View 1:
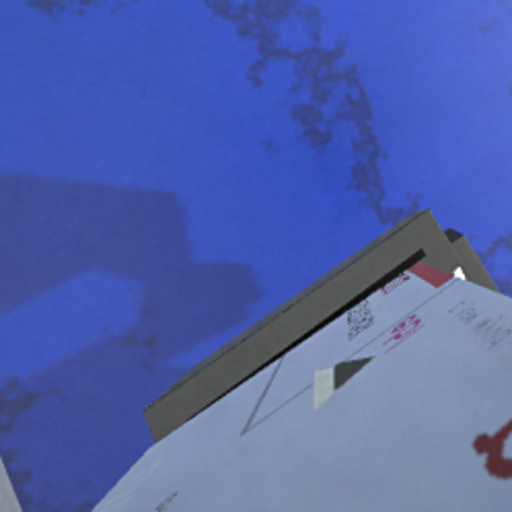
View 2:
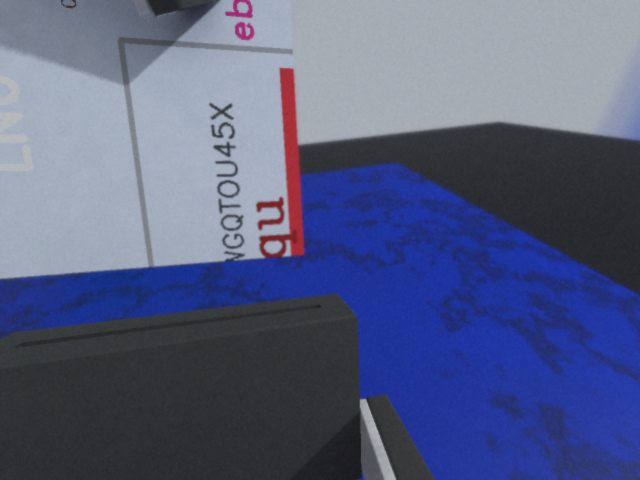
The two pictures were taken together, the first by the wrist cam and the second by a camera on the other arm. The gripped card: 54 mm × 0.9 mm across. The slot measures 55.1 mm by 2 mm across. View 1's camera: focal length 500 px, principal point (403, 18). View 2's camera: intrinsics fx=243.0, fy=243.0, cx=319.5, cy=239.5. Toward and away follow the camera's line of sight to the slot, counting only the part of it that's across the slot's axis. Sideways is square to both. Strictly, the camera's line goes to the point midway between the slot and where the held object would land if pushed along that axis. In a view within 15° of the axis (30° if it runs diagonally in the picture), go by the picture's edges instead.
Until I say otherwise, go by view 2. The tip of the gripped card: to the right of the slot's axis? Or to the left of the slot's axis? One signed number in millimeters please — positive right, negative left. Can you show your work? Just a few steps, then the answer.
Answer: Tip at (165, 266), slot at (186, 323)
Gap along the axis ≈ 11.8 mm
Pushed straight in, it lands at (173, 323)
Its miss has a component of 13.3 px left
Scale that way ≈ 5.91 px/mm
Offset = 13.3 / 5.91 = 2.3 mm
So: -2.3

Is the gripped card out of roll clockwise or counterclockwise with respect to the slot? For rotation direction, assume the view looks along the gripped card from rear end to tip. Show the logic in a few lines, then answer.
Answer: Across its tip, its midline runs from (6, 278) to (297, 255)
Matched to the slot, that would run from (1, 279) to (297, 254)
So it's rolled about 2° clockwise
So: clockwise

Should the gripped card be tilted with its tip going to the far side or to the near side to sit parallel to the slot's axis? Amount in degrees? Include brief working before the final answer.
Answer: If it were straight, the gripped card would be seen about 80° from end-on
It's seen about 80° from end-on
Its rear end leans 80 - 80 = 0°
So: 0 degrees

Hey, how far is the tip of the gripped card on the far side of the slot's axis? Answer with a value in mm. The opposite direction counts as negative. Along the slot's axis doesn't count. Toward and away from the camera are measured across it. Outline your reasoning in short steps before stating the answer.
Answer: Tip at (165, 266), slot at (186, 323)
Gap along the axis ≈ 11.8 mm
Pushed straight in, it lands at (173, 323)
Its miss has a component of 2.9 px to the far side
Scale that way ≈ 1.87 px/mm
Offset = 2.9 / 1.87 = 1.6 mm
So: +1.6
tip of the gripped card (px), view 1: (296, 349)
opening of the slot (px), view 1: (315, 332)
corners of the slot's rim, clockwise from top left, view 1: (187, 419), (420, 248), (425, 256), (191, 430)
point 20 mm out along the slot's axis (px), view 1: (308, 353)
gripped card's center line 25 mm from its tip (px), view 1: (280, 387)
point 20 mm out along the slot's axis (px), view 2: (174, 223)
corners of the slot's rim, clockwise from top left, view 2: (13, 348), (24, 342), (317, 304), (319, 307)
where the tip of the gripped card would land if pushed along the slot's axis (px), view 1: (302, 337)

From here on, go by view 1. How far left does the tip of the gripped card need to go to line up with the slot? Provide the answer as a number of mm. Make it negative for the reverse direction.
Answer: -2.6

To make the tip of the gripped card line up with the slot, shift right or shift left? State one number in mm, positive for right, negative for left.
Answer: +2.6
